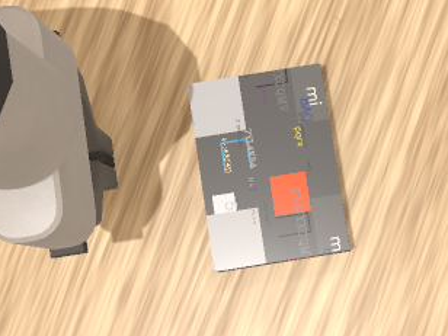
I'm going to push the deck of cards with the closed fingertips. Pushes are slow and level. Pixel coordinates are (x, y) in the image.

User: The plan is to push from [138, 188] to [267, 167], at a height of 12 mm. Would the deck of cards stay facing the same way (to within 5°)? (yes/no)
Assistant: yes

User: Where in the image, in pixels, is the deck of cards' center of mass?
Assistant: [269, 168]

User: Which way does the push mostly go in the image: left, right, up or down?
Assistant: right
